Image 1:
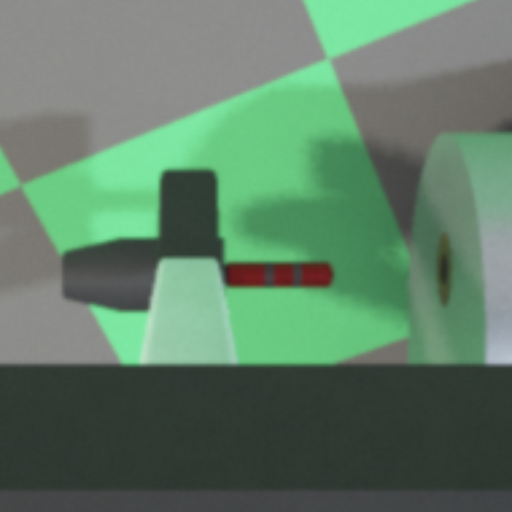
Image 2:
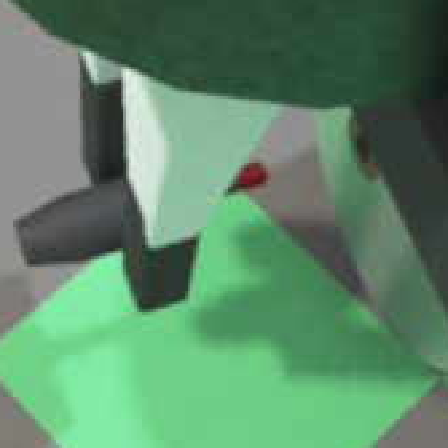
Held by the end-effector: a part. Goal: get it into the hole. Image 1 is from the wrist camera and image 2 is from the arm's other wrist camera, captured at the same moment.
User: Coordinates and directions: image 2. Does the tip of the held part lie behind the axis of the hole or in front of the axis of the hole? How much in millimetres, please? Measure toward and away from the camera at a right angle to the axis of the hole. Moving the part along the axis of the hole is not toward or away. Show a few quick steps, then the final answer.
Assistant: Image 2: tip at (264, 171), hole at (362, 147)
Image 1: tip at (332, 274), hole at (444, 269)
Let g be the gap along the axis, d the offset away from image 2's camera, and s the offset downward in image 2
s ≈ -0.7 mm
In image 2 it looks 13.4 mm out along the axis: 0.94 g + 0.33 d = 13.4
In image 1 it looks 0.7 mm across the axis (down is positive): -0.8 d + 0.6 s = 0.7
Solving: g = 14.7 mm, d = -1.4 mm
Final answer: In front, 1.4 mm
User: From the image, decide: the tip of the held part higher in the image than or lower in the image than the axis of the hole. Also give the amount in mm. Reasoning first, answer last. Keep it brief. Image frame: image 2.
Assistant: Tip at (264, 171), hole at (362, 147)
Gap along the axis ≈ 14.7 mm
Pushed straight in, it lands at (364, 141)
Its miss has a component of 4.8 px toward the top of the picture
Scale that way ≈ 7.2 px/mm
Offset = 4.8 / 7.2 = 0.7 mm
Final answer: Higher, 0.7 mm
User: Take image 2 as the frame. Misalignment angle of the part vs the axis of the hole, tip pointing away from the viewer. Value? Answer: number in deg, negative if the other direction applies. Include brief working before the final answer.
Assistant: If it were straight, the part would be seen about 75° from end-on
It's seen about 75° from end-on
Its back end leans 75 - 75 = 0°
Final answer: 0
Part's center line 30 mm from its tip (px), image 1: (100, 274)
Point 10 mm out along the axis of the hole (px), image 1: (367, 269)
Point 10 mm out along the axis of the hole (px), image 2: (295, 167)
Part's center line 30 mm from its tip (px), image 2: (54, 234)
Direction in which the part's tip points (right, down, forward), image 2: [0.95, -0.29, 0.13]
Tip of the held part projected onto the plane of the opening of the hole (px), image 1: (446, 274)
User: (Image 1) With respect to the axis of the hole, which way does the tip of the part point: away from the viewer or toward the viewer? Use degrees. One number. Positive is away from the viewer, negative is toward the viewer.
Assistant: 0
